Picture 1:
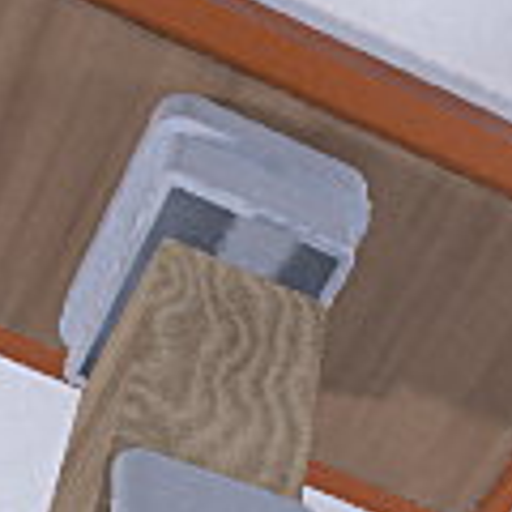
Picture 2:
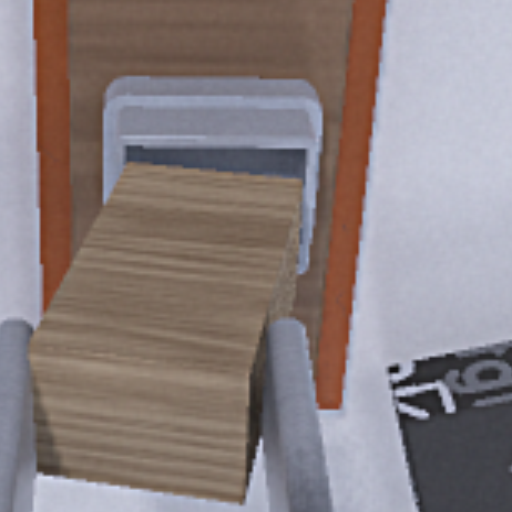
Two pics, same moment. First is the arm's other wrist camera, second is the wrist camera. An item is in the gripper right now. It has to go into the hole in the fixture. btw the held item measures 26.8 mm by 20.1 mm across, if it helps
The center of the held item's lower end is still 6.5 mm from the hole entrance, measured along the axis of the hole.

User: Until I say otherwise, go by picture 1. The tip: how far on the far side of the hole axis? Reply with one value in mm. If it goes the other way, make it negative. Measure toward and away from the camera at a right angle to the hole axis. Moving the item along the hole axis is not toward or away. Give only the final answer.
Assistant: 0.4
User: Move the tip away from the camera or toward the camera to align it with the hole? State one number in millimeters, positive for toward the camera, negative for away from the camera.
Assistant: 0.4
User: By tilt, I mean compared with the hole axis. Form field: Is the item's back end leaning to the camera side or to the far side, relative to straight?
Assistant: The back end leans 12° to the far side.
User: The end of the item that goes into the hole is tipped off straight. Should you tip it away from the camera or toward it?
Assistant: away
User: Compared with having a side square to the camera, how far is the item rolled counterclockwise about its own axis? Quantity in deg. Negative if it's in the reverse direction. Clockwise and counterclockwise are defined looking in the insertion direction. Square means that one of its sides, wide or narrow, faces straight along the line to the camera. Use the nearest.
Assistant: -14
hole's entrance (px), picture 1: (205, 319)
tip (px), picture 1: (200, 348)
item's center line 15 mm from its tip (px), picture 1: (181, 438)
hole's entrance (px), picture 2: (213, 208)
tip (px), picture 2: (212, 228)
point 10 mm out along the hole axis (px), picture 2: (216, 239)
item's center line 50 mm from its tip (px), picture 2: (137, 424)
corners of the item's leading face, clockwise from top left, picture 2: (127, 161), (303, 179), (295, 293), (128, 273)
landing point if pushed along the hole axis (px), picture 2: (210, 208)
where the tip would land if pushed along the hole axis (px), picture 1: (203, 321)
